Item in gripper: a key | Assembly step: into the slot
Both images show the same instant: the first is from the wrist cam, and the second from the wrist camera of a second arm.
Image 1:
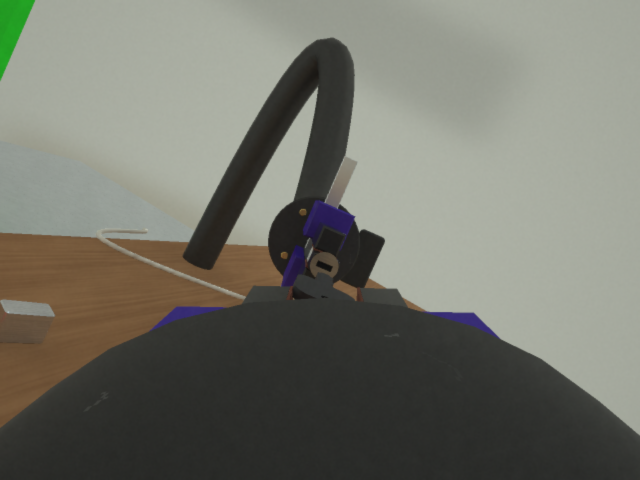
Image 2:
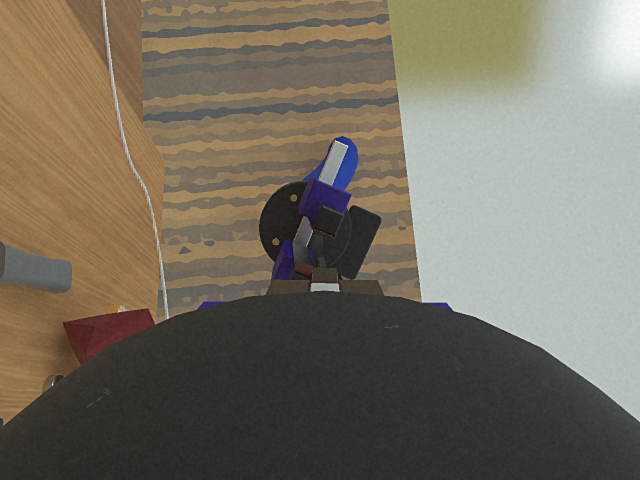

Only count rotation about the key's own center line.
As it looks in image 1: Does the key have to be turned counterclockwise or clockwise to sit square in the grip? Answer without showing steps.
Counterclockwise
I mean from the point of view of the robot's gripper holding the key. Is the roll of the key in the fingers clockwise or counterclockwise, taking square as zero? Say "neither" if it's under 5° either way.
Clockwise
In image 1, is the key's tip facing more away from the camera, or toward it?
Away
